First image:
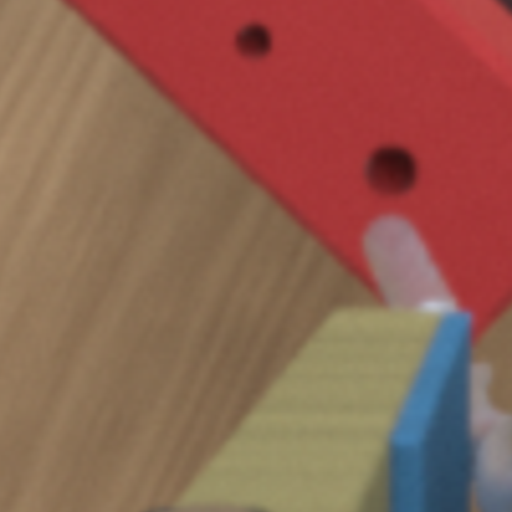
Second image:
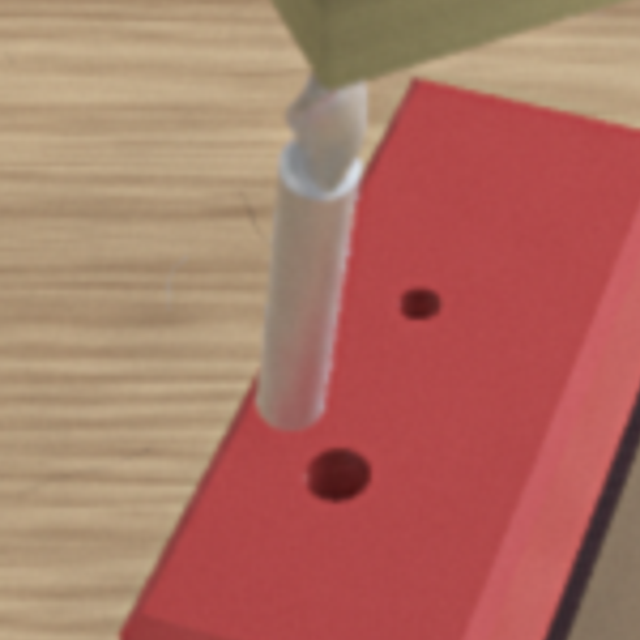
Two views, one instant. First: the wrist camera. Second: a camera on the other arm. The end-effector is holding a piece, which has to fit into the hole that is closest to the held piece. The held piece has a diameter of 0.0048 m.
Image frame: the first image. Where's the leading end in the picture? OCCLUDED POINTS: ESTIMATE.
(389, 241)

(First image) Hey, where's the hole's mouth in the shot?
(391, 171)

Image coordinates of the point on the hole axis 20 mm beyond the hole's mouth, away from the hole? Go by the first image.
(356, 222)

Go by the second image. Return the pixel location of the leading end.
(290, 403)

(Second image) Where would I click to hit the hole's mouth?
(337, 474)

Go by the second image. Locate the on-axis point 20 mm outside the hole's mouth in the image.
(322, 300)

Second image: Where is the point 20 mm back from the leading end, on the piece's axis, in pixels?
(307, 266)

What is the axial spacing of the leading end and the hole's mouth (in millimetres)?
12.4

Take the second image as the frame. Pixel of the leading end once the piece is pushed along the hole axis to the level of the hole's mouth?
(301, 507)

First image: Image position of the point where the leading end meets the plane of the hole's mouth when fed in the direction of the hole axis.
(408, 208)

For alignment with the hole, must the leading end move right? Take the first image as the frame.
No

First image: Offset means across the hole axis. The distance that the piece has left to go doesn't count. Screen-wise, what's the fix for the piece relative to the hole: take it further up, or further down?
Take it further up on the screen.

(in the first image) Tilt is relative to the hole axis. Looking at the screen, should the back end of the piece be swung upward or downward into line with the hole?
downward

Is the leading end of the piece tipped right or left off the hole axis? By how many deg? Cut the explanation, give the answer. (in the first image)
15 deg left

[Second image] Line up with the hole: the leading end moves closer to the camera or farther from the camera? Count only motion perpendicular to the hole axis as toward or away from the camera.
Farther

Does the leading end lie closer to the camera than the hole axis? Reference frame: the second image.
Yes
